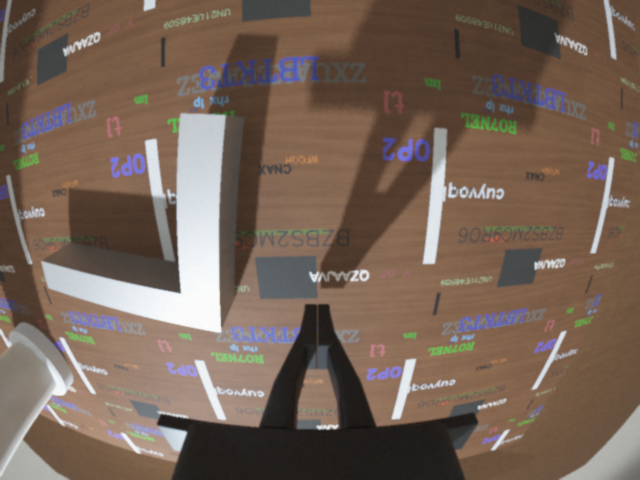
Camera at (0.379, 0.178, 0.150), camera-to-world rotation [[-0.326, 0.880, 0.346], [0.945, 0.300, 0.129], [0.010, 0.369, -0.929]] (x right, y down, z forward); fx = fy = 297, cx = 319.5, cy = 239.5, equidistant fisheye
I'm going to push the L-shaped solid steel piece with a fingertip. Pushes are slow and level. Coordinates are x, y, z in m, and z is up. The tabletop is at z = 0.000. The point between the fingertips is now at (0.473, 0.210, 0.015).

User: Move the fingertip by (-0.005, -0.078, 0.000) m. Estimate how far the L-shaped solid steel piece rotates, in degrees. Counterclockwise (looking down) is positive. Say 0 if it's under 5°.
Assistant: 0
